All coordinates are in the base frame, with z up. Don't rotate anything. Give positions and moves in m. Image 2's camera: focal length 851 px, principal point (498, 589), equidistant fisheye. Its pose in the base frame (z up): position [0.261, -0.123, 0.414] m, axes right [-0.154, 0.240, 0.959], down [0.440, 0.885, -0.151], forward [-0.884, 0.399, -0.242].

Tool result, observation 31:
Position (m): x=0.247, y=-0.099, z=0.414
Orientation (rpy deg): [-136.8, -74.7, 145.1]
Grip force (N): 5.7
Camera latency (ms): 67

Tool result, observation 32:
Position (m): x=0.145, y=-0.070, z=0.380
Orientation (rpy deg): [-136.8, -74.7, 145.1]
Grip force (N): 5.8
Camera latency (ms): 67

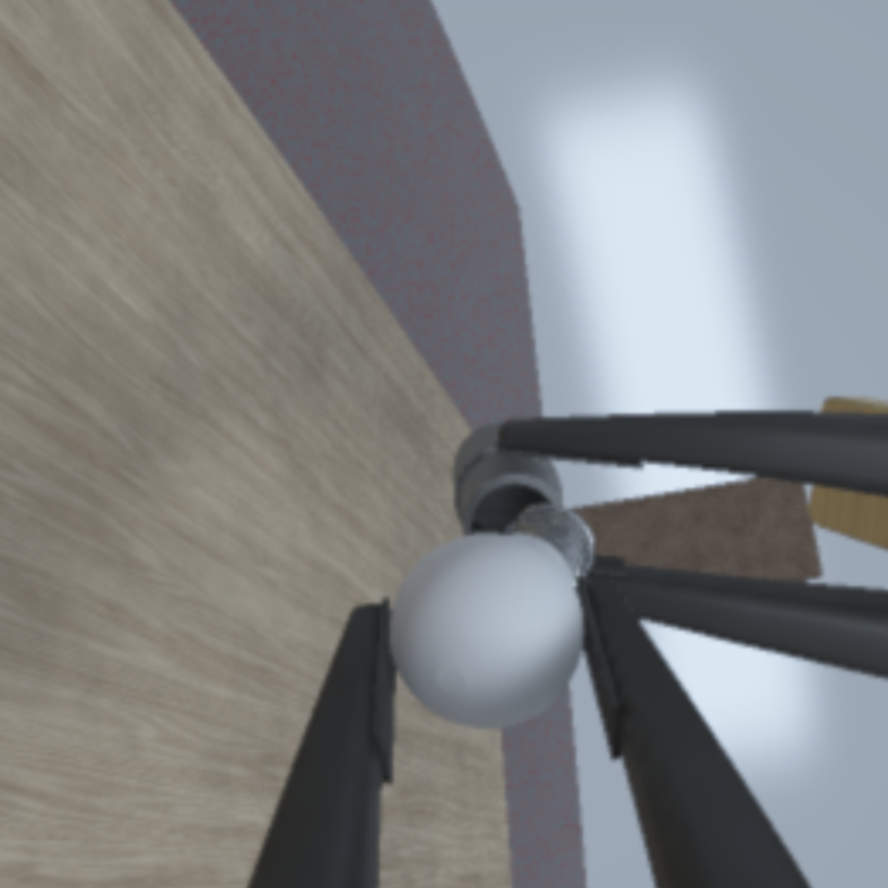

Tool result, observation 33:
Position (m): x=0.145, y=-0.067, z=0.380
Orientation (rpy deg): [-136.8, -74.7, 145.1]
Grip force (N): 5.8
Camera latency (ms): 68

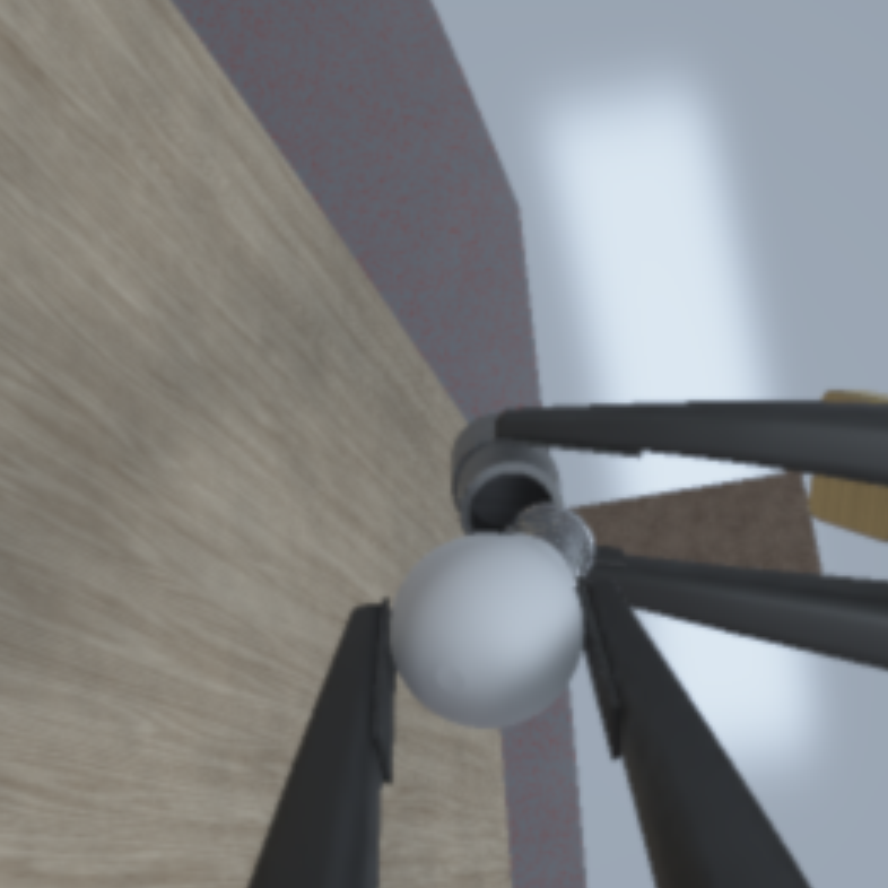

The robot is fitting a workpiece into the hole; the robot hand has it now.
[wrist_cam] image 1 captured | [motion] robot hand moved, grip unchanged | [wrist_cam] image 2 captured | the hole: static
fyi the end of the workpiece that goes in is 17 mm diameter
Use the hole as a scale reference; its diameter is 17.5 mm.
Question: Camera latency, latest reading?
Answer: 68 ms
